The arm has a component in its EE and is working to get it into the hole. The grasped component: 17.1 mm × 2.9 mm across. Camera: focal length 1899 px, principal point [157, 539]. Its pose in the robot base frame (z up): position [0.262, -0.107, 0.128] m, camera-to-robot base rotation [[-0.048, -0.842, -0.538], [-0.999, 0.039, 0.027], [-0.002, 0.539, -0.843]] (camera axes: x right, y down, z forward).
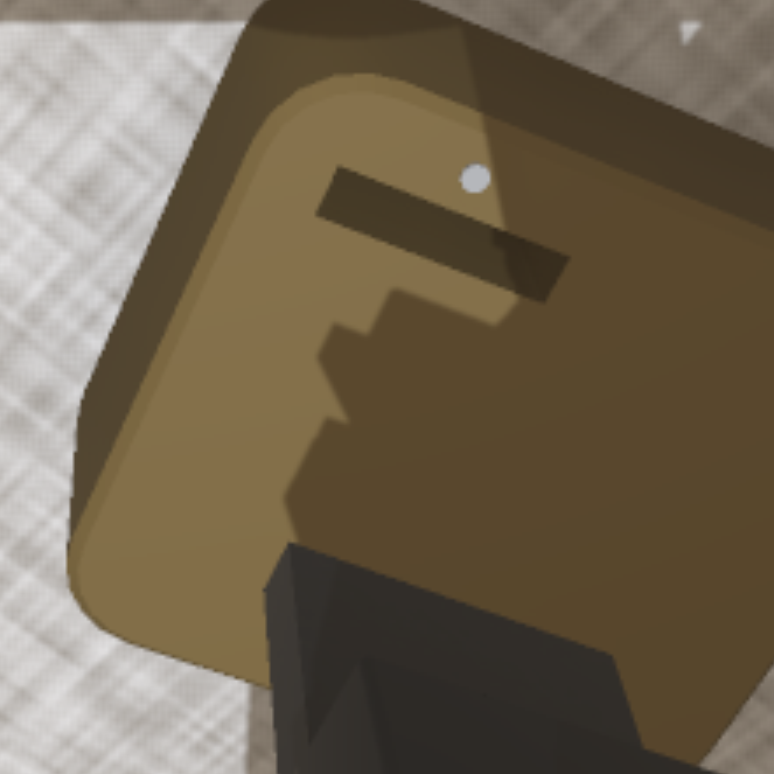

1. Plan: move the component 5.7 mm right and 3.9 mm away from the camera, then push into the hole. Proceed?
Yes. It's already straight, so go ahead.
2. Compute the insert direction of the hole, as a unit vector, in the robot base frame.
[0.00, 0.00, -1.00]
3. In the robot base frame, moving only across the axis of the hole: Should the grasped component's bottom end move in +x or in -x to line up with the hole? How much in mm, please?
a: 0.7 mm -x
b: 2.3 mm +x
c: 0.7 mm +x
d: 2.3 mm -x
d
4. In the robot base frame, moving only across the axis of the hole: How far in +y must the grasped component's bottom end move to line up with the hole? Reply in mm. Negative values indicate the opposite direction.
-6.5
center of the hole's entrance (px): [443, 236]
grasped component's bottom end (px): [439, 620]
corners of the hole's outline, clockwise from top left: [338, 165], [570, 257], [544, 304], [314, 215]
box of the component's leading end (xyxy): [263, 539, 611, 696]
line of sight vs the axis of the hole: 25°
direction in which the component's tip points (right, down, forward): [0.00, -0.54, 0.84]
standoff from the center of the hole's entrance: 49.9 mm
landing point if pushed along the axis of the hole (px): [351, 209]
